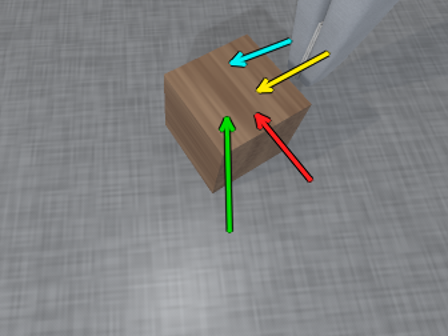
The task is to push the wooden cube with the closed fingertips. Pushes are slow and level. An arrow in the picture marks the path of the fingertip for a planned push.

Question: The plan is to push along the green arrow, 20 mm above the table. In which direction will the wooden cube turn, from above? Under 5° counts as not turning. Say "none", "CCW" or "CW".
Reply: CW
